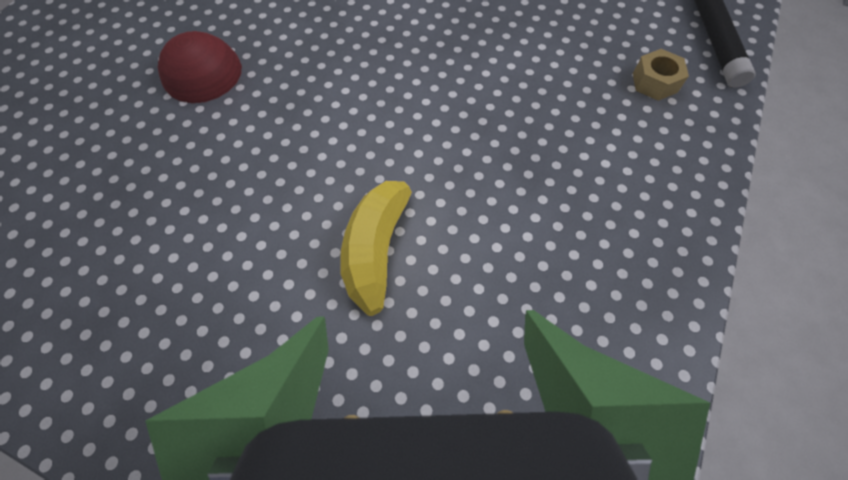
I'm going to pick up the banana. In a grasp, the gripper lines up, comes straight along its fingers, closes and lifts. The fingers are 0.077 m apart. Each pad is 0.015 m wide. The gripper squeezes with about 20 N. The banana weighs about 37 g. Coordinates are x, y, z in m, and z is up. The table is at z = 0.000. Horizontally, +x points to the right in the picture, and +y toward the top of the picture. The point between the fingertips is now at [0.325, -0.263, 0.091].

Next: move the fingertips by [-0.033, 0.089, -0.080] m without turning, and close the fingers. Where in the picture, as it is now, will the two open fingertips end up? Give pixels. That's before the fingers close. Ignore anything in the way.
[315, 226] and [435, 222]

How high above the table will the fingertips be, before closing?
0.012 m

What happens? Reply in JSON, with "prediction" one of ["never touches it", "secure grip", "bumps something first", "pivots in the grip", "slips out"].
{"prediction": "secure grip"}

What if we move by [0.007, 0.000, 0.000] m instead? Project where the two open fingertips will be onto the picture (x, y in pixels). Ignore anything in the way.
[343, 333] and [541, 327]

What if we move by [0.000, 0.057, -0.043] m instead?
[353, 246] and [498, 242]

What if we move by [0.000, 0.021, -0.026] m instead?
[342, 302] and [509, 297]

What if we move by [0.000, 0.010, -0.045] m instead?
[347, 335] and [505, 331]
